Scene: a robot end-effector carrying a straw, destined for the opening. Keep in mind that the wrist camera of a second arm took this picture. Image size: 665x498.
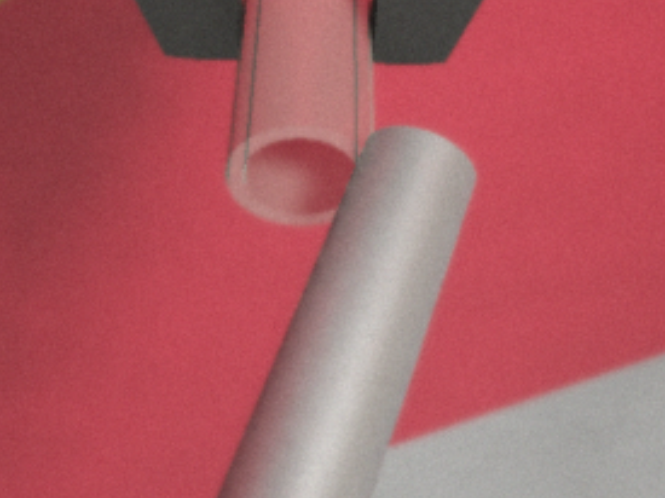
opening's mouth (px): (300, 177)
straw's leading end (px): (419, 164)
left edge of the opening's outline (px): (242, 178)
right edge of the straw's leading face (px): (476, 179)
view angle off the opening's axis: 49°
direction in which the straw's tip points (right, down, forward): [0.34, -0.69, 0.64]
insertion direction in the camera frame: [0.01, -0.65, 0.76]
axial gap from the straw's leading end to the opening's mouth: 4 mm
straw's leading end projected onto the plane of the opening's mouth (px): (417, 134)
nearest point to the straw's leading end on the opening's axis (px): (299, 207)
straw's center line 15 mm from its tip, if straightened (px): (429, 306)
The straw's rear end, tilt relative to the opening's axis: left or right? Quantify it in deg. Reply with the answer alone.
20° left
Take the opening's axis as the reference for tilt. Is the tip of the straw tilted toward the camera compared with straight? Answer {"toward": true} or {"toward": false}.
{"toward": true}
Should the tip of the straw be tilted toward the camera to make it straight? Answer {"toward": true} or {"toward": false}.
{"toward": false}
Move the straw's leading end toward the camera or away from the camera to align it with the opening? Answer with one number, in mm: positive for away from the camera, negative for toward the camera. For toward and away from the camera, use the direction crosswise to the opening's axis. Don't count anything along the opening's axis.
6
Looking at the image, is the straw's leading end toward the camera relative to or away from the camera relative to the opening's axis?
toward
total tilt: 21°
